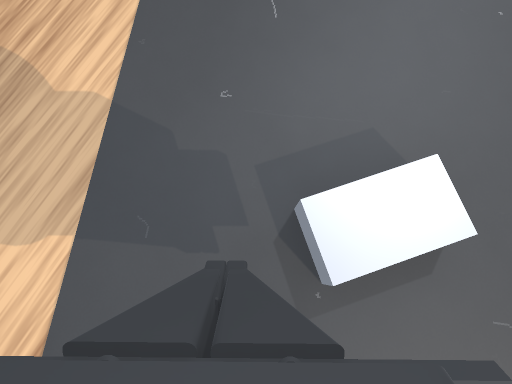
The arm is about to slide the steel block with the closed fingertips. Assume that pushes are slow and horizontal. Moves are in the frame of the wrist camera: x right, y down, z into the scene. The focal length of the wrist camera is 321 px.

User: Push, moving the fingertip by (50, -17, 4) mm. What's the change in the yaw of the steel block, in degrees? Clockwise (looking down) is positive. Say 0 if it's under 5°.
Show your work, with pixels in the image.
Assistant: The push goes from (226, 272) to (358, 226).
In the image, it goes mostly right.
The center of mass is at (378, 220). Projected to the push's height, it's at (383, 218).
The push's line passes through the center of mass.
Pushing right, through the center of mass, slides it with almost no turn.
Answer: 0

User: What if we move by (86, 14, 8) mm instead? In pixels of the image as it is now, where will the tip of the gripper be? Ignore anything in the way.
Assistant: (445, 301)

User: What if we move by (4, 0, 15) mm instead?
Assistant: (240, 263)

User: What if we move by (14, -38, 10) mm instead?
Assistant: (262, 172)
